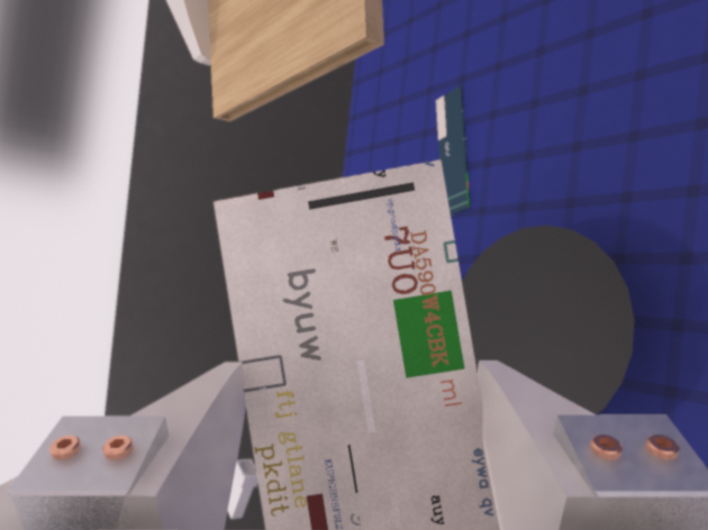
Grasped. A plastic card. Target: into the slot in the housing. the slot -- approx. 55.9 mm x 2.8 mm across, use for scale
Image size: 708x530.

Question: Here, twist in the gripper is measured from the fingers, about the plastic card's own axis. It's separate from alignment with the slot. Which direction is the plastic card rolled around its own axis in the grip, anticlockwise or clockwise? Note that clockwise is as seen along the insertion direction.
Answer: Anticlockwise

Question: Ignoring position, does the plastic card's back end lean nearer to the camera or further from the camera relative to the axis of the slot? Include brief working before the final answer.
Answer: Tip at (325, 181)
50 mm back along its center line: (360, 392)
If it were straight, that would be at (335, 394)
The difference has a component of 1.8 px nearer to the camera
At about 0.74 px/mm, that's 1.8 / 0.74 = 2.4 mm
Its back end leans asin(2.4 / 50) = 3° that way, so its tip points further from the camera
Answer: Nearer

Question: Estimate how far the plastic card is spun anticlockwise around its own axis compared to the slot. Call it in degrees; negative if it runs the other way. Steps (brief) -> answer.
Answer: Across its tip, its midline runs from (219, 200) to (434, 161)
Matched to the slot, that would run from (263, 210) to (408, 143)
So it's rolled about 42° clockwise
Answer: -42

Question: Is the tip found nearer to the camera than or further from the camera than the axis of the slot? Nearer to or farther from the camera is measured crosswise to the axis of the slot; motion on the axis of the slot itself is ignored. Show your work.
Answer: Tip at (325, 181), slot at (286, 86)
Gap along the axis ≈ 23.6 mm
Pushed straight in, it lands at (320, 79)
Its miss has a component of 5.8 px nearer to the camera
Scale that way ≈ 1.69 px/mm
Offset = 5.8 / 1.69 = 3.4 mm
Answer: Nearer

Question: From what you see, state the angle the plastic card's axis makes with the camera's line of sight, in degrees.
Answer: 75 degrees

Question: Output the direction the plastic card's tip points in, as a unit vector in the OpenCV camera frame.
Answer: [-0.16, -0.99, 0.03]

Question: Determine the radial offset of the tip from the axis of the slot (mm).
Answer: 8.9 mm
